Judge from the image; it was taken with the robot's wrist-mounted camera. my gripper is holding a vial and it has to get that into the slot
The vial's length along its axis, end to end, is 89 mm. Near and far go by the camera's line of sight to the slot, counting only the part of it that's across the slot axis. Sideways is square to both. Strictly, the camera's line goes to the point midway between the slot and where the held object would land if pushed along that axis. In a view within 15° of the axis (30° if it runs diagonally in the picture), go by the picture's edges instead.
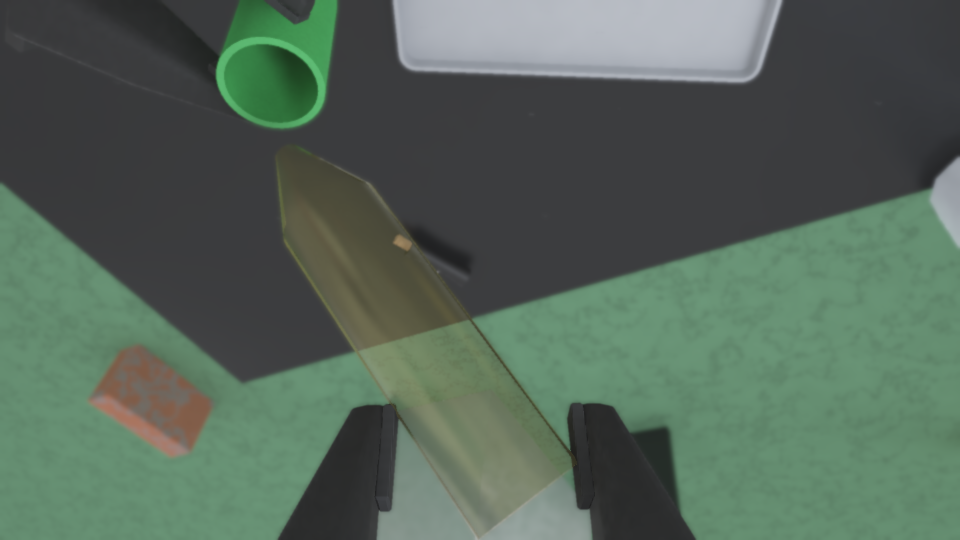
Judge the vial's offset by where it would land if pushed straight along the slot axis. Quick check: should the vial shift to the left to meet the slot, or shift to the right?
It should shift to the left.
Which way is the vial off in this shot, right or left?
It's off to the right.
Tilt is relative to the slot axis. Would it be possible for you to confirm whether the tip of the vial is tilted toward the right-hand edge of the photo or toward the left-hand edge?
It is tilted toward the left-hand edge.
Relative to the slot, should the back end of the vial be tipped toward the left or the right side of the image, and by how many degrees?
Toward the left side, 34 degrees
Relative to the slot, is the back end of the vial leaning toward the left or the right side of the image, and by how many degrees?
Toward the right side, 34 degrees
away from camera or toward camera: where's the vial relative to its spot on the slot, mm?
toward camera, 3.2 mm
